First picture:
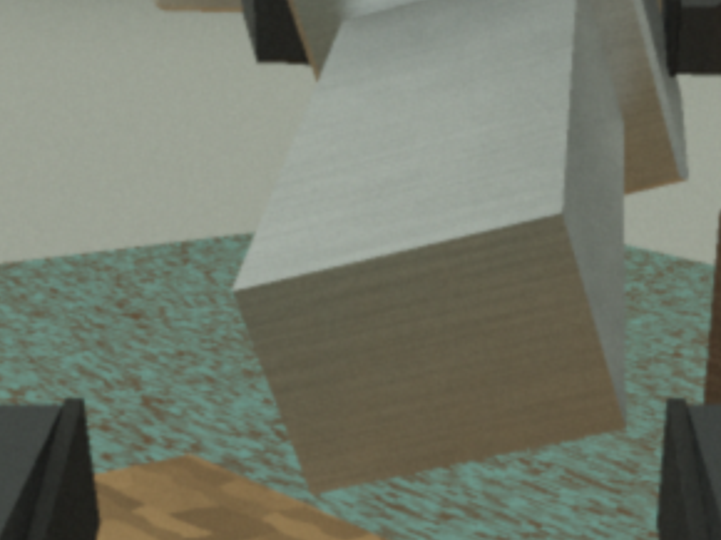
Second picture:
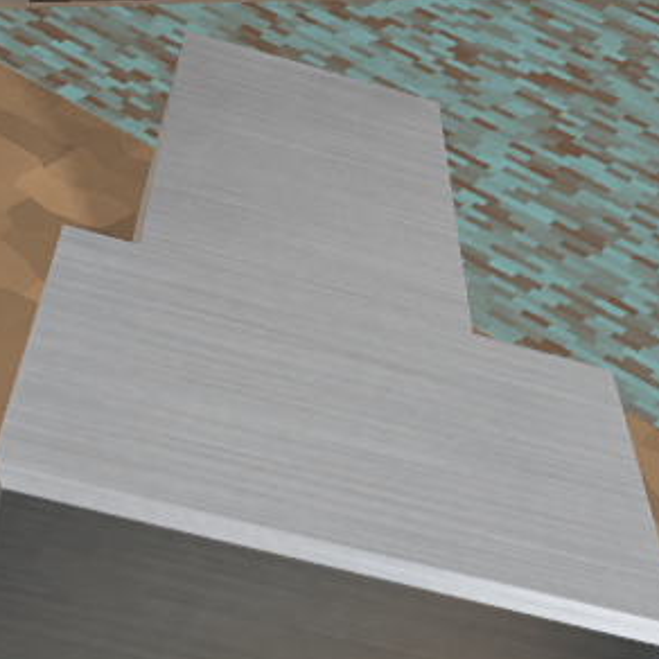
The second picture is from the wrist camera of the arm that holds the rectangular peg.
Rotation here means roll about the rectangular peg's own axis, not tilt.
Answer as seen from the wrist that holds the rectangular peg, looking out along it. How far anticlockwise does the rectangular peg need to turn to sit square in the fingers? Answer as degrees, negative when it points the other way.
+17
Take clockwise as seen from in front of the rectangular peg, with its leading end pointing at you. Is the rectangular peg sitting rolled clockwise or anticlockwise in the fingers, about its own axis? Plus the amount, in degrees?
Anticlockwise, 17 degrees
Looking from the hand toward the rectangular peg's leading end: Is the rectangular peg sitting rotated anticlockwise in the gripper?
No
